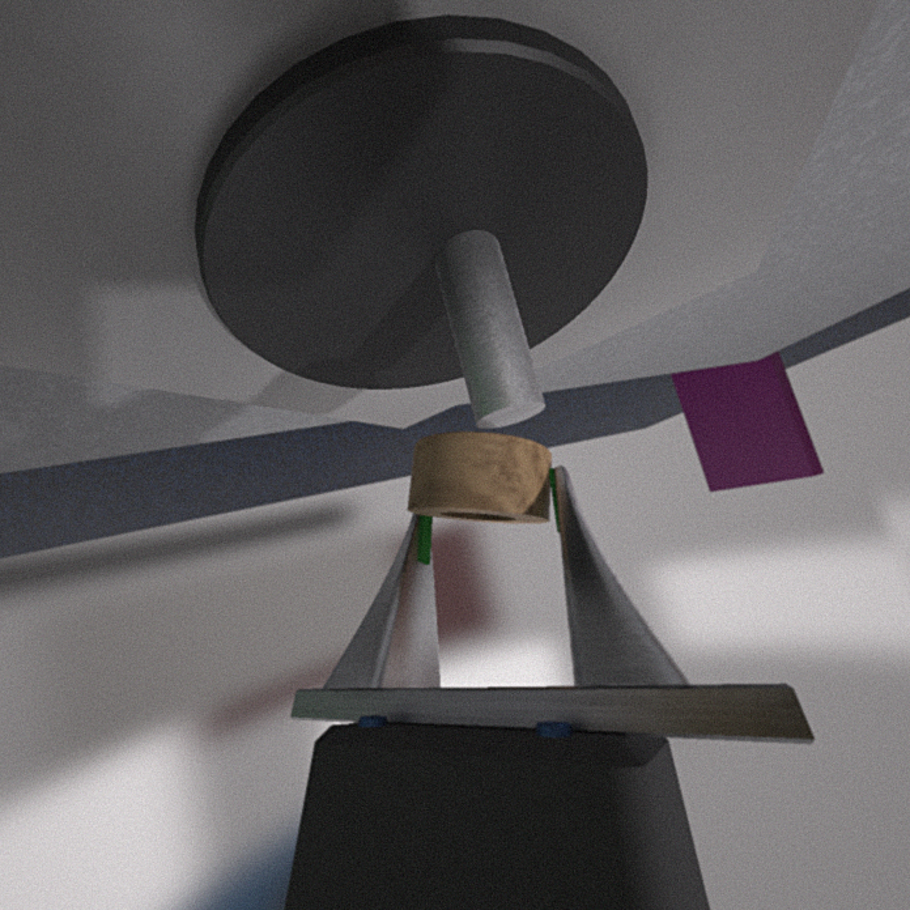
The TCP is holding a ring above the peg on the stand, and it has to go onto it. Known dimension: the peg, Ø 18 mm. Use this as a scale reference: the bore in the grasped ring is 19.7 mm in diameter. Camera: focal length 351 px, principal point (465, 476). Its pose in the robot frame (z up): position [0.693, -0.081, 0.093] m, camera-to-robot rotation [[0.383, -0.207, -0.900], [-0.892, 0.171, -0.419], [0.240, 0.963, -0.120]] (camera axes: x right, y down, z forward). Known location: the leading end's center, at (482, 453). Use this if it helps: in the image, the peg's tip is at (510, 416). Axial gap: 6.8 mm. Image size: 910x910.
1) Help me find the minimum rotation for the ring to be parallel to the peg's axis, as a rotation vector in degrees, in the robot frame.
[19, 4, 0]
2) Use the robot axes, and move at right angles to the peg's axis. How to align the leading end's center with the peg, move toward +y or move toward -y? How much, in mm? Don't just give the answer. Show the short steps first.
Move to the right ≈ 9.4 mm, along [0.52, -0.85, 0.00]
Move away from the viewer ≈ -2.9 mm, along [-0.85, -0.52, 0.00]
y: 9.4 × -0.85 + -2.9 × -0.52 = -6.5 mm
=> -y, 6.5 mm
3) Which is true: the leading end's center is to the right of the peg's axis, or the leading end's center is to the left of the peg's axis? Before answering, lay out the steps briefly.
Leading end at (482, 453), peg at (510, 416)
Gap along the axis ≈ 6.8 mm
Pushed straight on, it lands at (476, 428)
Its miss has a component of 36.4 px to the left
Scale that way ≈ 3.87 px/mm
Offset = 36.4 / 3.87 = 9.4 mm
=> left
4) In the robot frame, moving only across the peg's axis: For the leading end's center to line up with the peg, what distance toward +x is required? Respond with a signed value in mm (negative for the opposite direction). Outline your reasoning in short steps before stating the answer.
Move to the right ≈ 9.4 mm, along [0.52, -0.85, 0.00]
Move away from the viewer ≈ -2.9 mm, along [-0.85, -0.52, 0.00]
x: 9.4 × 0.52 + -2.9 × -0.85 = 7.4 mm
=> 7.4
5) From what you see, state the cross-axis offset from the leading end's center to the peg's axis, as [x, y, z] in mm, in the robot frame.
[7.4, -6.5, 0.0]
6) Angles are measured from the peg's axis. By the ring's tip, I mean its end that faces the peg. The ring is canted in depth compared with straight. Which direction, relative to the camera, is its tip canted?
Away from the camera
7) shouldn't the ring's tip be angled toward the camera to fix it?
yes
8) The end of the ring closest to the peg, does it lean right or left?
It leans right.
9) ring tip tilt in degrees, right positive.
18
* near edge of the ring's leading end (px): (475, 431)
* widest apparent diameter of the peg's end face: 71 px
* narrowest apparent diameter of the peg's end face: 18 px
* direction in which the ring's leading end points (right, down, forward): [0.08, -0.98, 0.19]
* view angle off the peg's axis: 76 deg
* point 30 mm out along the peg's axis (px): (541, 531)
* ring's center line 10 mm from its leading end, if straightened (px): (491, 489)
